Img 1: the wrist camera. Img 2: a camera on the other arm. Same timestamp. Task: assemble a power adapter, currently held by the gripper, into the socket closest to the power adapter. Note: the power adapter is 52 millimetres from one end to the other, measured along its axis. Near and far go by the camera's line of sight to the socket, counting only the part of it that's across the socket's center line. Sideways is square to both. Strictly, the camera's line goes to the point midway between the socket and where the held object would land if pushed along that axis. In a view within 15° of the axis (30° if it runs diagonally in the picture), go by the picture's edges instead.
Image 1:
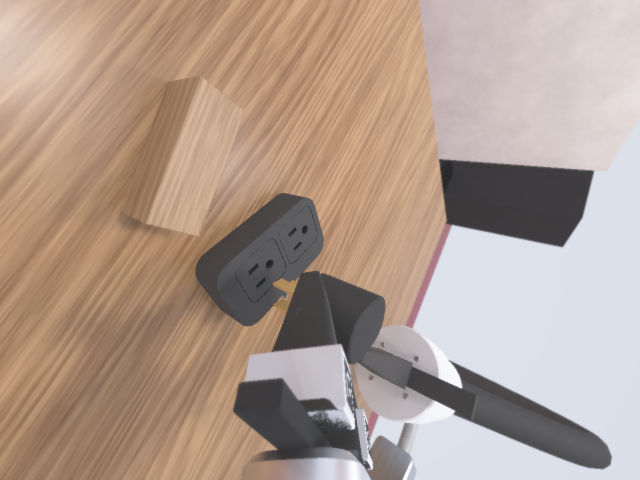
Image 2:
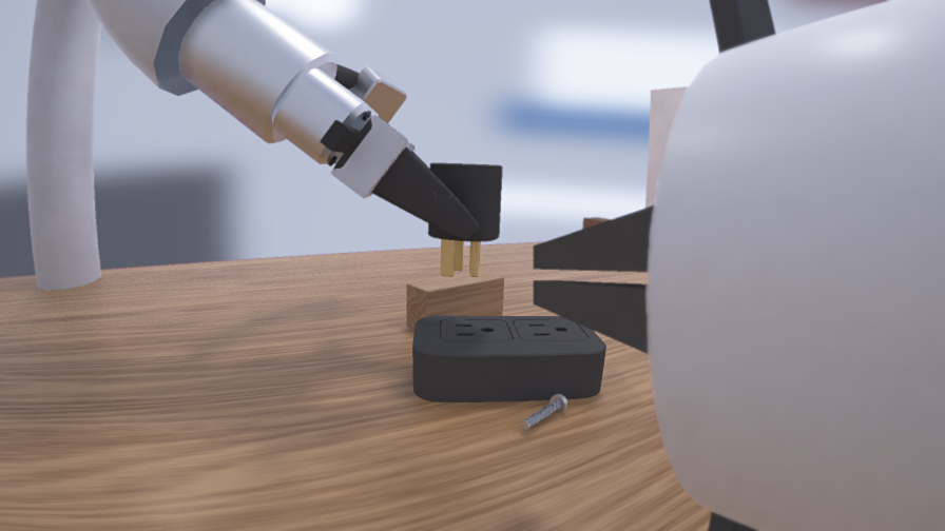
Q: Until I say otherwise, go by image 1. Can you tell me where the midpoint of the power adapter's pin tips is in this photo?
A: [284, 288]
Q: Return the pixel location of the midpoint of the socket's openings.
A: [263, 270]
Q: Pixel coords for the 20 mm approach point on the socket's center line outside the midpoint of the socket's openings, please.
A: [286, 281]
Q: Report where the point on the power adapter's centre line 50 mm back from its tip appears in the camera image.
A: [365, 328]
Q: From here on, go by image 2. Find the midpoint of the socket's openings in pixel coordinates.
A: [475, 329]
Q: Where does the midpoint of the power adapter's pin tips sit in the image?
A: [462, 274]
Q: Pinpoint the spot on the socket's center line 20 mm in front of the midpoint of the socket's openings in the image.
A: [476, 289]
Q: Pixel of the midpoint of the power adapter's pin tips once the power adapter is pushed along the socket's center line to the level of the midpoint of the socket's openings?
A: [460, 326]
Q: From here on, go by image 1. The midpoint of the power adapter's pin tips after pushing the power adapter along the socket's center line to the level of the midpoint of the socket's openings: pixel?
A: [253, 273]
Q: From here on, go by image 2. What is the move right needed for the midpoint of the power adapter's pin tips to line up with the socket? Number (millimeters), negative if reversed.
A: 6.9
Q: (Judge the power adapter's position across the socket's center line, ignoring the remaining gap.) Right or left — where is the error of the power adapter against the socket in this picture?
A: Left
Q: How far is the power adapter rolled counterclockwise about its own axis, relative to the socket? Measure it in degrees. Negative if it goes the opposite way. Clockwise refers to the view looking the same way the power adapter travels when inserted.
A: -23
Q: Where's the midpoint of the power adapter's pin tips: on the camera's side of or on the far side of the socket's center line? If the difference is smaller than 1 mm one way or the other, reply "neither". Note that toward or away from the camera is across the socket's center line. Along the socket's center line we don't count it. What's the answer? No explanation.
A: Far side
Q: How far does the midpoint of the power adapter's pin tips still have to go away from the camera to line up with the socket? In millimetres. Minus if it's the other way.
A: -3.9
